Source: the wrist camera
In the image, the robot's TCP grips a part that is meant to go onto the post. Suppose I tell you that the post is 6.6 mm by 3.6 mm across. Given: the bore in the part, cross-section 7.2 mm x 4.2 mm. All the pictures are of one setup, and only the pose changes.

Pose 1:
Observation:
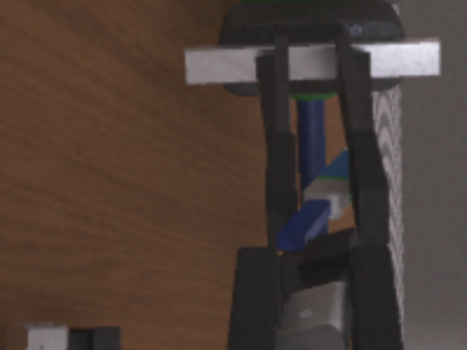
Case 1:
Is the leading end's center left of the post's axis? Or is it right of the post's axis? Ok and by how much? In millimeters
11 mm right

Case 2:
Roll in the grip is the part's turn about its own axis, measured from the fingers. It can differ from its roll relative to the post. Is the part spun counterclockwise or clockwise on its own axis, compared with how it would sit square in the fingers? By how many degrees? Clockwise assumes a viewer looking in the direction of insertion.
18° counterclockwise

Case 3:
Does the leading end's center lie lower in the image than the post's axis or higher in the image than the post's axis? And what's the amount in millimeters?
1 mm lower
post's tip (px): (290, 242)
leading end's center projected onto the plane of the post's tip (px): (337, 248)
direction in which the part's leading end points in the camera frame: [0.13, -0.21, 0.97]

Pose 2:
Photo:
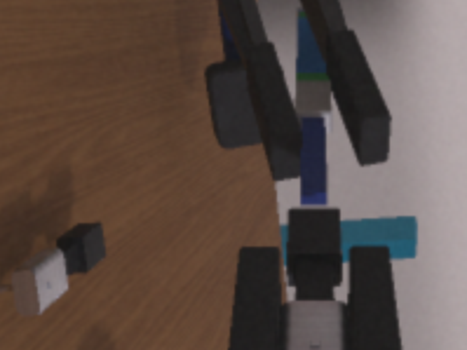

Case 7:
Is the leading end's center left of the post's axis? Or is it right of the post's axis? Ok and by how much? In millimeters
0 mm

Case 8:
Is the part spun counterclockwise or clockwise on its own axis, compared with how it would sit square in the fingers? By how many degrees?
0°

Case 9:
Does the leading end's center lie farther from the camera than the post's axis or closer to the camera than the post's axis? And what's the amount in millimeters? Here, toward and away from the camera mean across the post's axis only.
0 mm
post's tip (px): (313, 198)
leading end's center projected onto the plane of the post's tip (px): (313, 198)
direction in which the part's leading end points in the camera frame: [0.00, -0.48, 0.88]

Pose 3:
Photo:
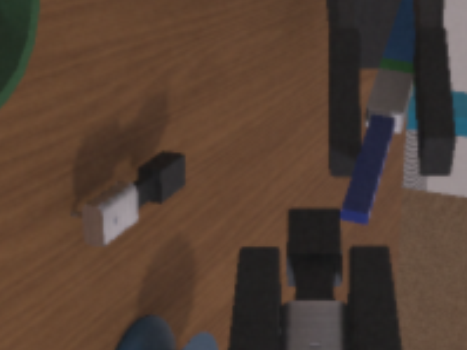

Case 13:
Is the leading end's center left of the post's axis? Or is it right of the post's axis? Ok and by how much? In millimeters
8 mm left

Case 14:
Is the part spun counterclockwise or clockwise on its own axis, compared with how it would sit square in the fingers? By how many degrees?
0°

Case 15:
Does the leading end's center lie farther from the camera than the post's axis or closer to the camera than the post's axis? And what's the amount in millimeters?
3 mm closer
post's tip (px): (354, 217)
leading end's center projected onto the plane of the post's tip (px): (323, 197)
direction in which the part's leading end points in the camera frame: [0.00, -0.48, 0.88]

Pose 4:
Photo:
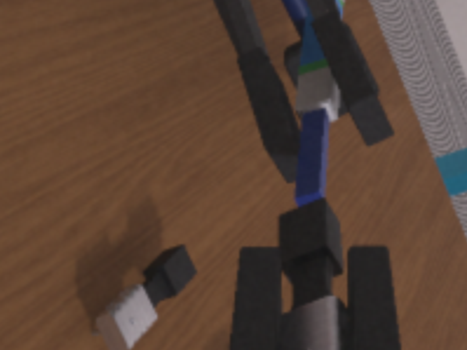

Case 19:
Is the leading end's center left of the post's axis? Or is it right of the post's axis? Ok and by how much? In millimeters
0 mm

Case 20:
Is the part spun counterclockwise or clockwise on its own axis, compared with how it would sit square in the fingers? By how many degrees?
26° counterclockwise

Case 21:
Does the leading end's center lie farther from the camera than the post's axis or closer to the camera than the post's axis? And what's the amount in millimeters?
5 mm closer
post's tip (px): (309, 200)
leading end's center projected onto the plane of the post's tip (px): (311, 186)
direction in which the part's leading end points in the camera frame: [-0.03, -0.53, 0.85]

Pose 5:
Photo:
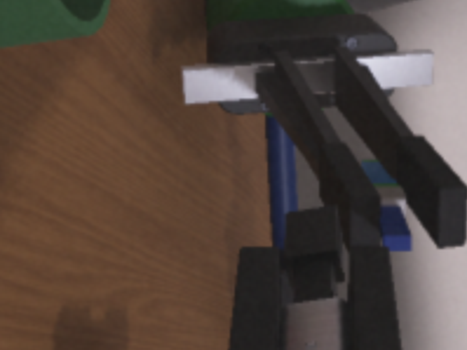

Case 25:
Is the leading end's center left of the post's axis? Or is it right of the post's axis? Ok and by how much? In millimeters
20 mm left

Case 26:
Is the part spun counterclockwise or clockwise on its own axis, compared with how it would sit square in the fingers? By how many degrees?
10° counterclockwise

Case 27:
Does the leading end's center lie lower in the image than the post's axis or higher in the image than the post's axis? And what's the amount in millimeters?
6 mm higher
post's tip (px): (398, 244)
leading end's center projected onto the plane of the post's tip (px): (314, 219)
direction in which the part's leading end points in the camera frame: [0.00, -0.48, 0.88]

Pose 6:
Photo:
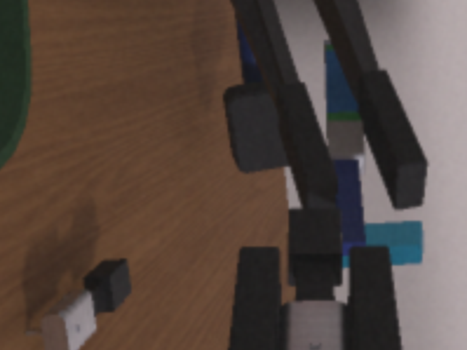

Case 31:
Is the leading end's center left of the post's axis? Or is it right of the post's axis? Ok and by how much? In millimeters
8 mm left

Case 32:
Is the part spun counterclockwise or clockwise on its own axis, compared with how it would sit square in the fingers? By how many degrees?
0°

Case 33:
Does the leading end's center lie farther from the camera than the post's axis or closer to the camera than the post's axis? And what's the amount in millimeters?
9 mm closer
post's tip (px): (352, 249)
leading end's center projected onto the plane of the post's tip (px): (315, 218)
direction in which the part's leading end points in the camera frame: [0.00, -0.49, 0.87]

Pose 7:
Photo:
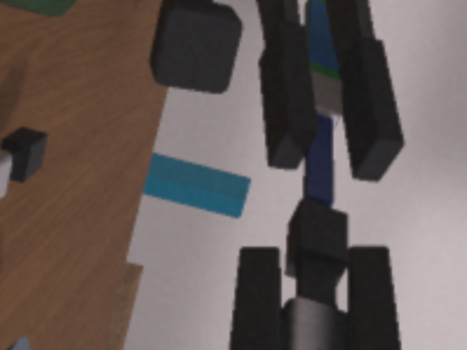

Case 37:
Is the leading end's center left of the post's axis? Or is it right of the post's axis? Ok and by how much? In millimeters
0 mm

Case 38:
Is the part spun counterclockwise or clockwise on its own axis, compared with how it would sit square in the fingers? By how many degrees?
22° clockwise

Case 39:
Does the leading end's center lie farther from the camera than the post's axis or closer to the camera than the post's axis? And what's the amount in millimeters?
0 mm
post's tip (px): (317, 204)
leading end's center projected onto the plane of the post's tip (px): (317, 205)
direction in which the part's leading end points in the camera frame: [0.02, -0.53, 0.85]

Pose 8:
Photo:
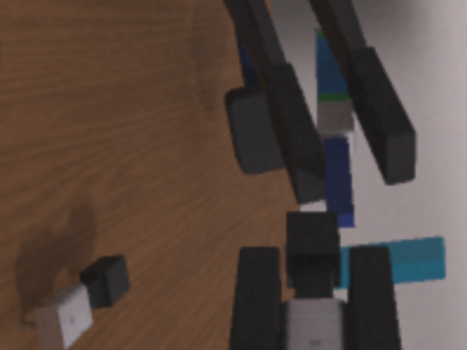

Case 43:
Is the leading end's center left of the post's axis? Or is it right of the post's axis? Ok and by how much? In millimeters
6 mm left

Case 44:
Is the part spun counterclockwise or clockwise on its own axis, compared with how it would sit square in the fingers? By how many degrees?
0°

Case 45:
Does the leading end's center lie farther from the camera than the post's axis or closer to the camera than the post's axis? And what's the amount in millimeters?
0 mm
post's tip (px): (340, 221)
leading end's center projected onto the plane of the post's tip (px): (312, 222)
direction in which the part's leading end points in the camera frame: [-0.01, -0.45, 0.89]
